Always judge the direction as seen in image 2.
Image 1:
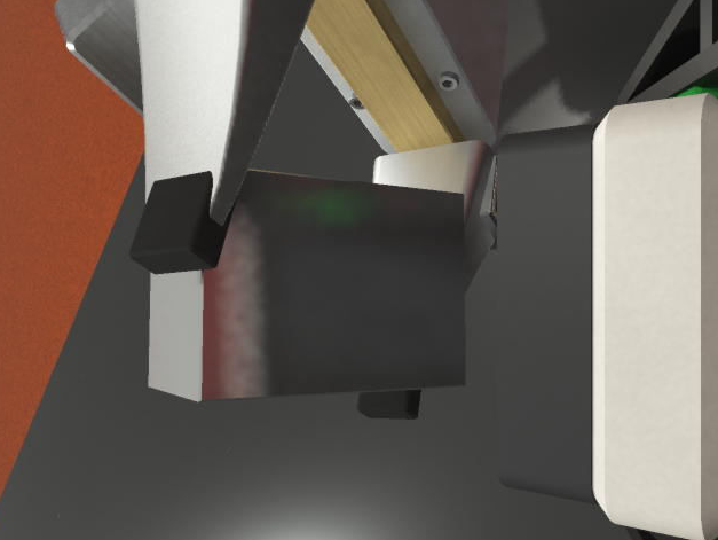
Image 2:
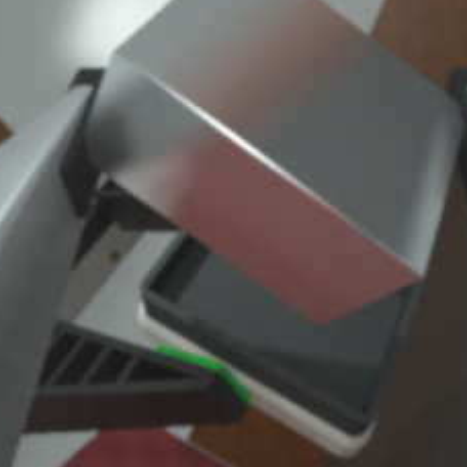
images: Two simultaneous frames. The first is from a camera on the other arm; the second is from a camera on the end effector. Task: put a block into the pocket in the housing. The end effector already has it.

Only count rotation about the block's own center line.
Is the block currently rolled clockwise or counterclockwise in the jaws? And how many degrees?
27° clockwise
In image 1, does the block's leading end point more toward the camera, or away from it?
toward
